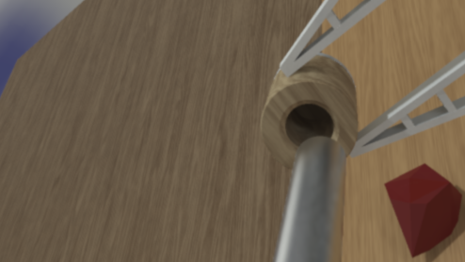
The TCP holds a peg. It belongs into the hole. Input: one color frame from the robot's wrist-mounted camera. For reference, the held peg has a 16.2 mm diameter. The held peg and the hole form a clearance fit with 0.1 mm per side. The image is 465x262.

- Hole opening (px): (309, 129)
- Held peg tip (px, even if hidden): (321, 157)
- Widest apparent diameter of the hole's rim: 49 px
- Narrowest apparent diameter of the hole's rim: 46 px
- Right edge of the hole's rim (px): (333, 132)
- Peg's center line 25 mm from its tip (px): (316, 194)
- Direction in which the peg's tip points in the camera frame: [0.04, -0.54, 0.84]
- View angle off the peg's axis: 25°
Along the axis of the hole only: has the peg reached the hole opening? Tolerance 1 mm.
No
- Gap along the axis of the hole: 14 mm
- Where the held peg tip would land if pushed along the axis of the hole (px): (322, 141)
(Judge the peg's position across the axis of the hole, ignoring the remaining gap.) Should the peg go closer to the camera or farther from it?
Closer
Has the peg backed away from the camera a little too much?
Yes
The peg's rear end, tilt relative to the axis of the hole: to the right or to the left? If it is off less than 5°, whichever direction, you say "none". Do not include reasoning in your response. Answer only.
none
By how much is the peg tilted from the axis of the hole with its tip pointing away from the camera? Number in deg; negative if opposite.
-2
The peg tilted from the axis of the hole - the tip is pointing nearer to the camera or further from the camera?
Nearer
